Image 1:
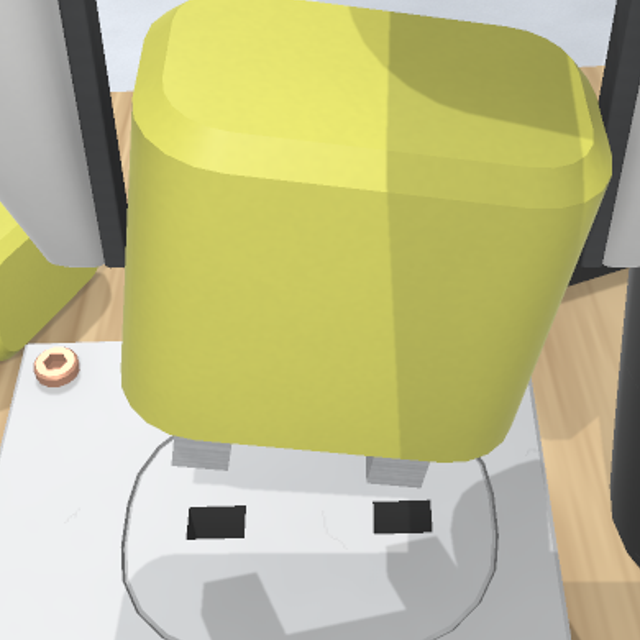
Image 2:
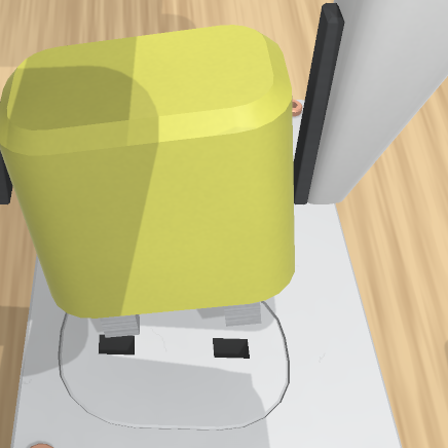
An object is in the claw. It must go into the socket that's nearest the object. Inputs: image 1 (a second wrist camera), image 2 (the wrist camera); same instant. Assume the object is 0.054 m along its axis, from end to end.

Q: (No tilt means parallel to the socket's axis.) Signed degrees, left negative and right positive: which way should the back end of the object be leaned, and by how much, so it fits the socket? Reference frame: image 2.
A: +11.3°

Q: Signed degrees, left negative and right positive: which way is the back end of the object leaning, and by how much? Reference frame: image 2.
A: -11.3°

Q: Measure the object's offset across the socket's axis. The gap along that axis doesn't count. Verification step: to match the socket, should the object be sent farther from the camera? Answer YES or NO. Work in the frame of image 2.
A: YES

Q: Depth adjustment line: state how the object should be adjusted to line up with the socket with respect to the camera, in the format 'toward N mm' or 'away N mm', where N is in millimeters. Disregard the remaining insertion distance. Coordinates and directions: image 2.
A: away 1.2 mm

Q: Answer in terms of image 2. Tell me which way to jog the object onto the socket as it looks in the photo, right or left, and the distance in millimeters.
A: Left, 1.0 millimeters

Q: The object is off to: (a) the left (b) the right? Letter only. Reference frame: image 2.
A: b

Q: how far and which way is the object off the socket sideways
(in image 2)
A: 1.0 mm right
